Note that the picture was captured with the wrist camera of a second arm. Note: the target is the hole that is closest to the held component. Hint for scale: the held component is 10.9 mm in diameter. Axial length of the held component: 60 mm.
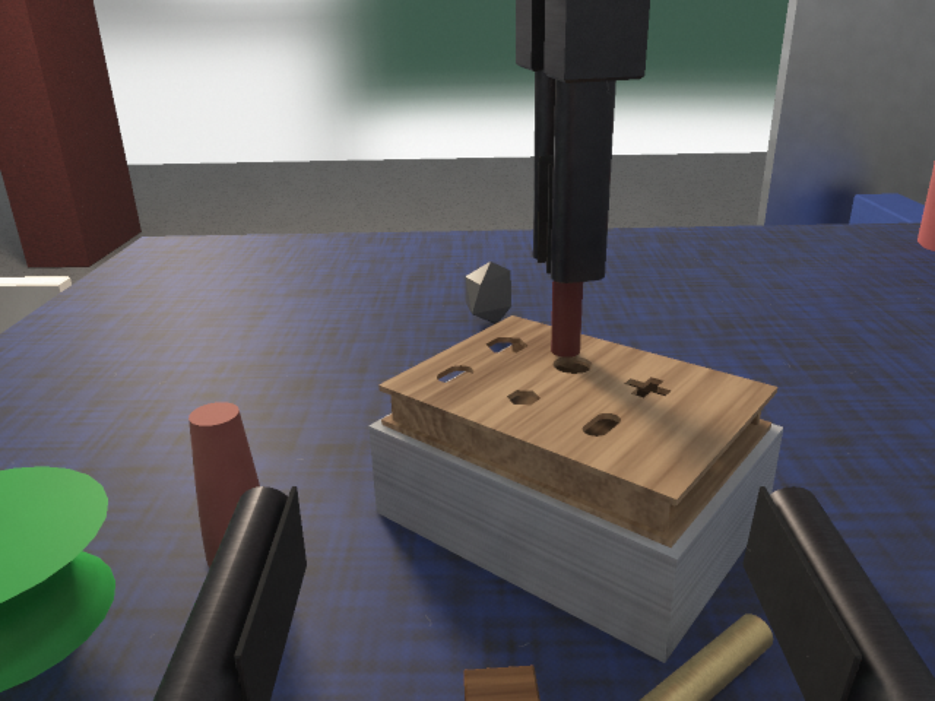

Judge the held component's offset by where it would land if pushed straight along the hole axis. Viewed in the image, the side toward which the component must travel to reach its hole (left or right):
Right

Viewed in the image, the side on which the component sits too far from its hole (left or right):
Left

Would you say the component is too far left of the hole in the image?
Yes

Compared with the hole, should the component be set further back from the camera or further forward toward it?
Further forward

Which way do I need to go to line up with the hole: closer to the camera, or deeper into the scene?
Closer to the camera.
